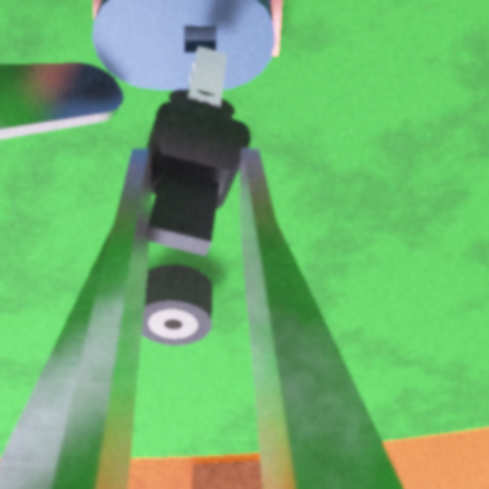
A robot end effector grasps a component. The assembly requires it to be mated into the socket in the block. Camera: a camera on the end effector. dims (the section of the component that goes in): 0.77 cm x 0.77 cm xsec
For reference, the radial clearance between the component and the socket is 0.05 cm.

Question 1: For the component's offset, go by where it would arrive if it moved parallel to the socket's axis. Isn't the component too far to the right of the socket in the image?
Yes
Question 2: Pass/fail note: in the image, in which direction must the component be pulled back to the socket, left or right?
Left
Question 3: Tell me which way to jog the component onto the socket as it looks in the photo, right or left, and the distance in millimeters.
Left, 2.5 millimeters
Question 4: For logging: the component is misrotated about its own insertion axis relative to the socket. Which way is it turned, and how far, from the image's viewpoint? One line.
clockwise 14 degrees
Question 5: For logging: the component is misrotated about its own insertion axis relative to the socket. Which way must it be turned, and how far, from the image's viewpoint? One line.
counterclockwise 14 degrees
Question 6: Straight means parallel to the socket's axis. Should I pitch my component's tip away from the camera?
Yes.
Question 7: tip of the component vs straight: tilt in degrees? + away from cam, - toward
-4°
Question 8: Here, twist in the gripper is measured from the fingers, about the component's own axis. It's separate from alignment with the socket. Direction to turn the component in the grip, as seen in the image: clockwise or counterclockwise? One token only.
counterclockwise
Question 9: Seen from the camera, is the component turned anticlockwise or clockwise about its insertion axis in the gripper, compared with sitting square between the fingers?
Clockwise
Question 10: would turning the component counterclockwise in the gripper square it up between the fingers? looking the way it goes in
yes
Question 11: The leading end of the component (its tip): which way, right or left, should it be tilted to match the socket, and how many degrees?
Left, 5°
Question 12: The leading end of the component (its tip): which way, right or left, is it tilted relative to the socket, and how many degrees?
Right, 5°
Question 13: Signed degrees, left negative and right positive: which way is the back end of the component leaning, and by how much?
-5°
